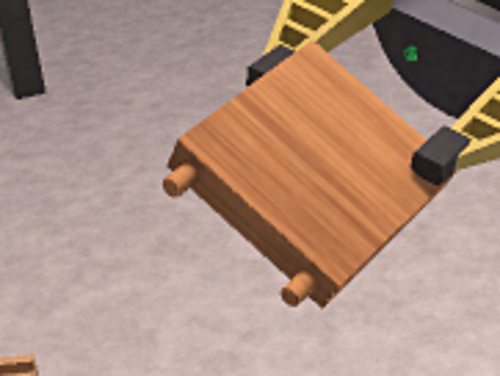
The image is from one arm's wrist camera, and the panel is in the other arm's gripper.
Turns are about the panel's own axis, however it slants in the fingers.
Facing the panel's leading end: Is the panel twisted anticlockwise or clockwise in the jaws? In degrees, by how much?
18° clockwise

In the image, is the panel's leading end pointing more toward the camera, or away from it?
Toward

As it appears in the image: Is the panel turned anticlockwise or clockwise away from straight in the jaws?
Clockwise
